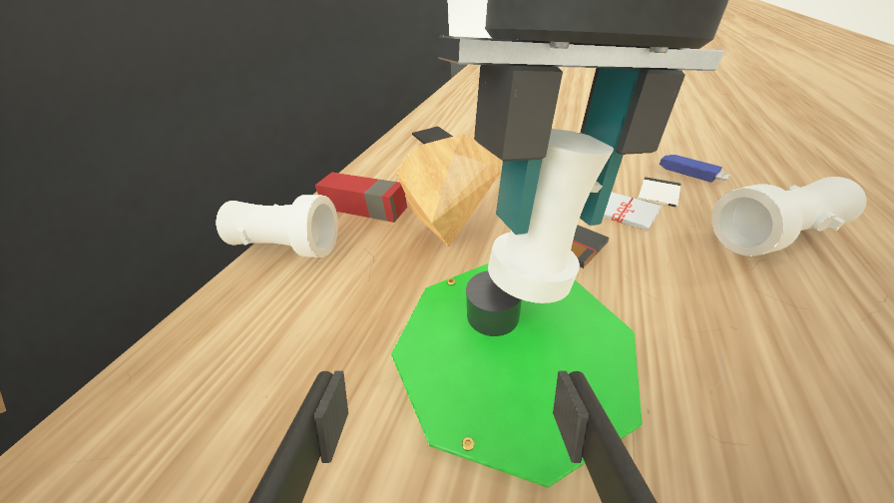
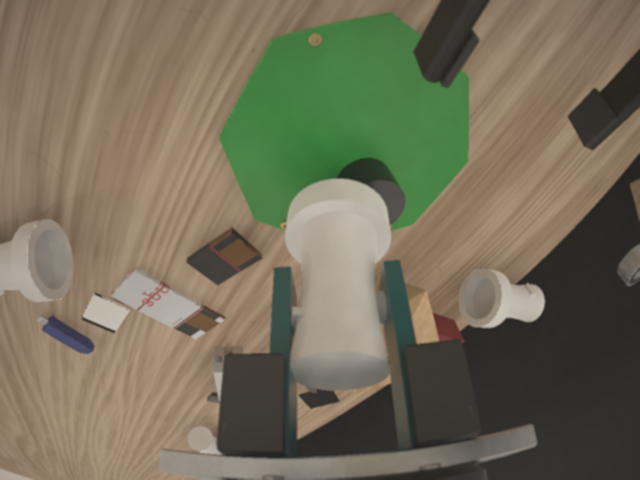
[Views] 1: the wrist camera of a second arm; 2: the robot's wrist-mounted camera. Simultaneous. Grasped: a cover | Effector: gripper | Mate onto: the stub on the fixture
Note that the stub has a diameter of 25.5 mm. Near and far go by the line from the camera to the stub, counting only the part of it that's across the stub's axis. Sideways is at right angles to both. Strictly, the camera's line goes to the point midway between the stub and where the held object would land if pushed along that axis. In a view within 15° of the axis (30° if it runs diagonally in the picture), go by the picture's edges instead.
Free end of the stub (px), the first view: (494,289)
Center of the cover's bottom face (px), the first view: (528,274)
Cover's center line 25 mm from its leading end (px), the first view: (544,227)
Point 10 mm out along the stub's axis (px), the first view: (494,273)
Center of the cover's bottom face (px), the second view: (337,218)
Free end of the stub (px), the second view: (375,207)
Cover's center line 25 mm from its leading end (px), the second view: (338,270)
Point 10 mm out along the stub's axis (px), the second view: (383,223)
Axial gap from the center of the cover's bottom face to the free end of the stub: 4.9 mm
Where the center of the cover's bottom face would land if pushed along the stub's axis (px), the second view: (335,211)
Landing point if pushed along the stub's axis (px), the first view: (527,282)
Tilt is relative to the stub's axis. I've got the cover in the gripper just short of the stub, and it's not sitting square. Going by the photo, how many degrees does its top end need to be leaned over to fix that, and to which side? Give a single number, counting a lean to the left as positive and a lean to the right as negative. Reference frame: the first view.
8.7°
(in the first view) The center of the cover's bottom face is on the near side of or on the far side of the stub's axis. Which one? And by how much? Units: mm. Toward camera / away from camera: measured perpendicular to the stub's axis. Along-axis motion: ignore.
6.7 mm to the far side
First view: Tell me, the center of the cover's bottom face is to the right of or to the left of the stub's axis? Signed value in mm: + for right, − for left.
14.8
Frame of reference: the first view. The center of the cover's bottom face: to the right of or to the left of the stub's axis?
Right
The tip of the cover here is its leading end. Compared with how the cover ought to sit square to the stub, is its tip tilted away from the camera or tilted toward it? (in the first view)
Toward it
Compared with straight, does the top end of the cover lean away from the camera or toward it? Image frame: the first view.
away
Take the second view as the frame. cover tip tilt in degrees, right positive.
11.7
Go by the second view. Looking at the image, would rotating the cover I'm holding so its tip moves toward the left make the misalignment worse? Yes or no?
No
